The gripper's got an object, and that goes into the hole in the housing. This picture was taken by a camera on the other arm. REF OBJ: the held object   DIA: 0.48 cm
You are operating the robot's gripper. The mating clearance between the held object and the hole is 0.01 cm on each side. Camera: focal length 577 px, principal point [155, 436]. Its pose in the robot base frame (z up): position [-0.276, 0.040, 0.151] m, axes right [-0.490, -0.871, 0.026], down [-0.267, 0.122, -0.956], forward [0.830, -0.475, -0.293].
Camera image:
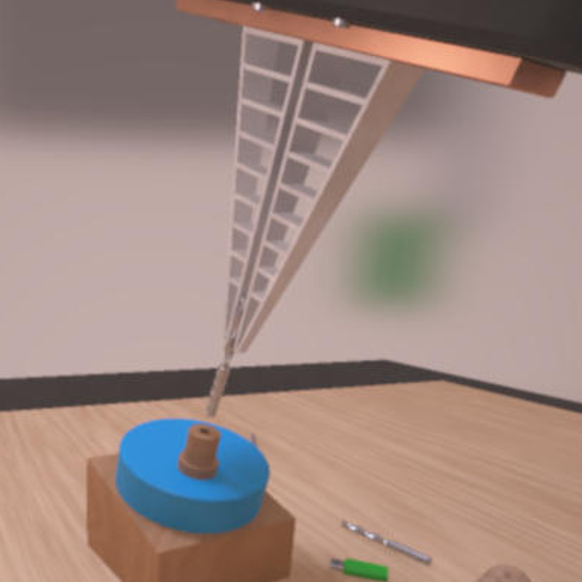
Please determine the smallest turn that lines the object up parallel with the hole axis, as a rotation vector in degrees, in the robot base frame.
[1, 7, 0]

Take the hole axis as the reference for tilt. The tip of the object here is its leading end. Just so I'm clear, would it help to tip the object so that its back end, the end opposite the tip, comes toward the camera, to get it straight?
No

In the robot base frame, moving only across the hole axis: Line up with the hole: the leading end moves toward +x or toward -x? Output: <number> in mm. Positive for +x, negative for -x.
+0.7

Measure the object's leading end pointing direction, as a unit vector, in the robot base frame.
[0.37, -0.02, -0.93]

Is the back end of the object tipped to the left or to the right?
right
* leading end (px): [210, 414]
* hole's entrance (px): [205, 431]
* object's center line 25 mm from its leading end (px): [224, 366]
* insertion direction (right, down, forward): [-0.15, 0.86, 0.49]
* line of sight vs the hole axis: 62°
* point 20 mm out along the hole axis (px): [213, 391]
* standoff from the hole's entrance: 8.9 mm
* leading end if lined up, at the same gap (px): [208, 413]
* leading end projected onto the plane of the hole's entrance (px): [206, 431]
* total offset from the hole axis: 0.7 mm
